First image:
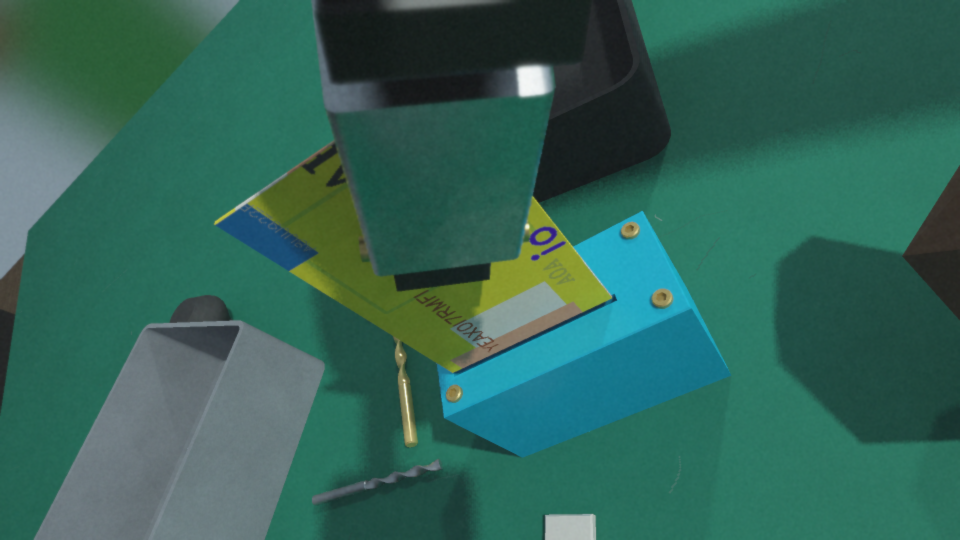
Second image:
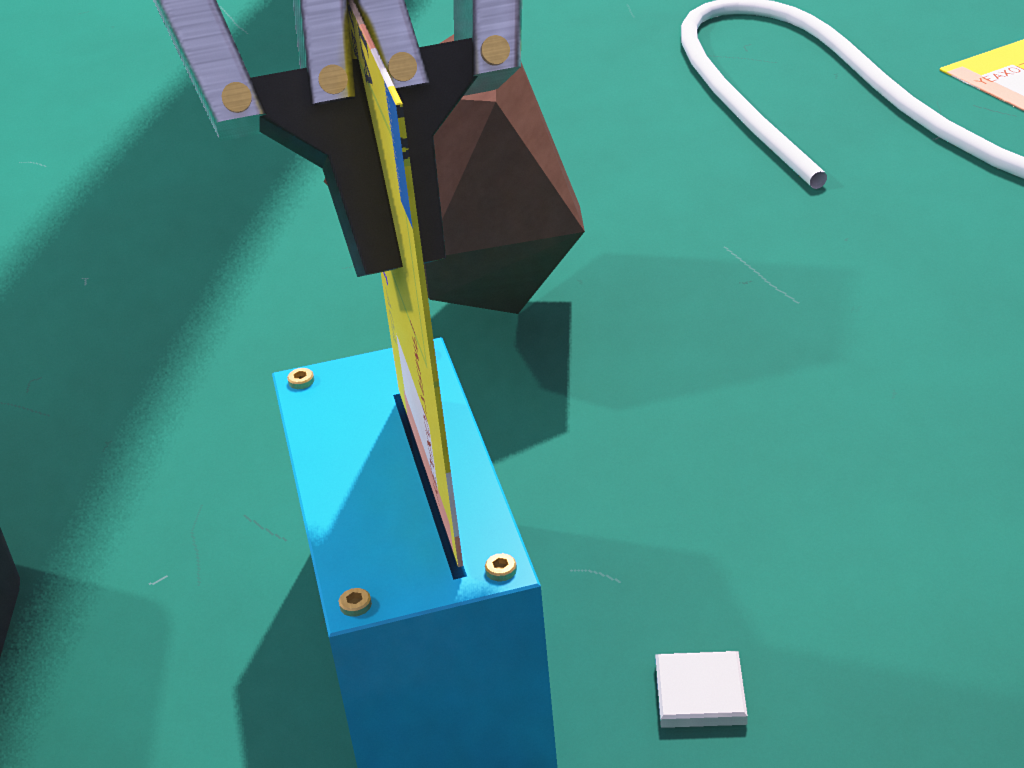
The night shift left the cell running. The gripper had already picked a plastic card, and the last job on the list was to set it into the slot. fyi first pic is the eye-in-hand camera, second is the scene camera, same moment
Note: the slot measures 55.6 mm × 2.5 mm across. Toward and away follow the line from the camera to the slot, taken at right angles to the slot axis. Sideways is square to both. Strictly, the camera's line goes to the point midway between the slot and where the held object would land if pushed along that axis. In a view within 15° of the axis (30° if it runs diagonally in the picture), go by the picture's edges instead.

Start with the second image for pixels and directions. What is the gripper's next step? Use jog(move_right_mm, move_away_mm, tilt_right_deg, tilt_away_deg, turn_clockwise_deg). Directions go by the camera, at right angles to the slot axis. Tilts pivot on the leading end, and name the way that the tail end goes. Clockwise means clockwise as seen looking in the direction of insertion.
jog(-0.5, 0.0, 0, 0, 0)
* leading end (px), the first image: x=528, y=336
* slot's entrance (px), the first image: x=530, y=337
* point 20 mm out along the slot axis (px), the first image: x=496, y=308
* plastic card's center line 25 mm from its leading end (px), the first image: x=484, y=299
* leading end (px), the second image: x=428, y=471
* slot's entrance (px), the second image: x=427, y=478
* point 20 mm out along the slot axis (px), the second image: x=414, y=392
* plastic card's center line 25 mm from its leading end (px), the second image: x=412, y=361
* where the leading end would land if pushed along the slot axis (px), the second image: x=429, y=477
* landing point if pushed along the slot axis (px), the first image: x=530, y=338

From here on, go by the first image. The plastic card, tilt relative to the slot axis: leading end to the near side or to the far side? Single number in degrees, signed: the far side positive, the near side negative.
0.3

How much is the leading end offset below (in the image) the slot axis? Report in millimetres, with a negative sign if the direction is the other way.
0.2
